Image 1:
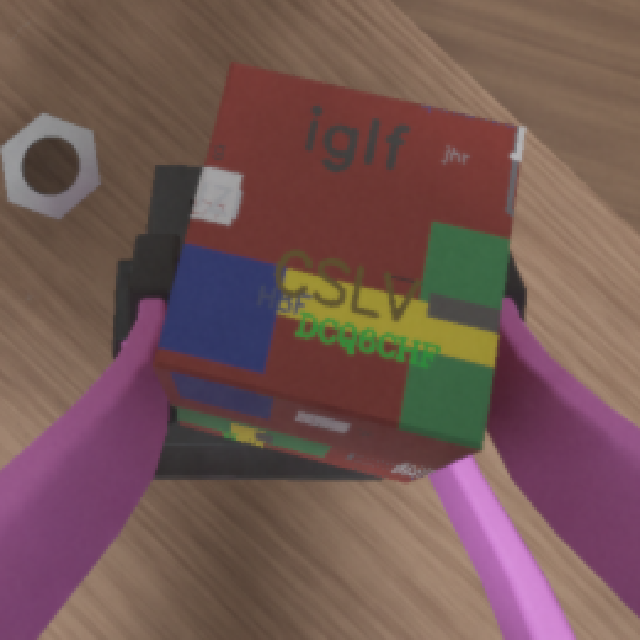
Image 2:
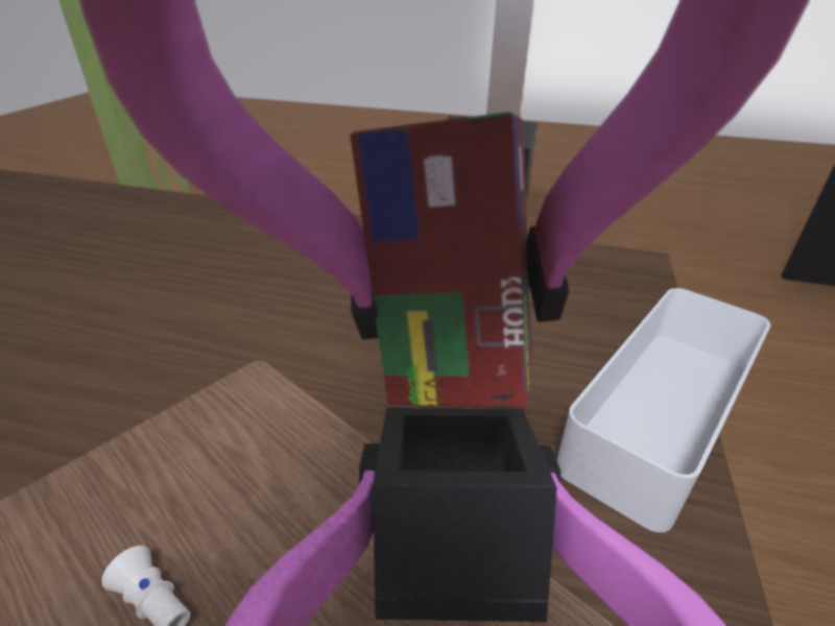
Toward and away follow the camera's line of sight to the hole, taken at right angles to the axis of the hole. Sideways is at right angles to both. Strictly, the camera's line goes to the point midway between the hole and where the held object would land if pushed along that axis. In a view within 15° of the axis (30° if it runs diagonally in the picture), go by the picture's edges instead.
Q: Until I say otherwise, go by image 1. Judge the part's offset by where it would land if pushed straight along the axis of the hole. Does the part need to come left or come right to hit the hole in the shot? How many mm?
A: Left, 7 mm
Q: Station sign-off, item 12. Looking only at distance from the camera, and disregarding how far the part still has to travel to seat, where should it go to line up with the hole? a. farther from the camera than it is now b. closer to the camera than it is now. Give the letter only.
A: a
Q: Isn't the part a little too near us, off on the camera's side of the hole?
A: Yes
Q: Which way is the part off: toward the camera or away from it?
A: Toward the camera, 10 mm.
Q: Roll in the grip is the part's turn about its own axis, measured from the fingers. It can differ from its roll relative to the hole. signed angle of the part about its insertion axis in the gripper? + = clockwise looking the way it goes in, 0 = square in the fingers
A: +14°
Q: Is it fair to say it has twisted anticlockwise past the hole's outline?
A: No
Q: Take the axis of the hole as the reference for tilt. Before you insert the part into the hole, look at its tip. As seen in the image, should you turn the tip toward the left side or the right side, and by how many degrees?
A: The left side, 3 degrees
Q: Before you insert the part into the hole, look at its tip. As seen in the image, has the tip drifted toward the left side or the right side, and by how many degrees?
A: The right side, 3 degrees
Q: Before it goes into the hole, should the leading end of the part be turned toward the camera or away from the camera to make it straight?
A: toward
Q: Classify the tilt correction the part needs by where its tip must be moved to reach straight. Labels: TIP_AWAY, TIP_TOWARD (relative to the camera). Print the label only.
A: TIP_TOWARD
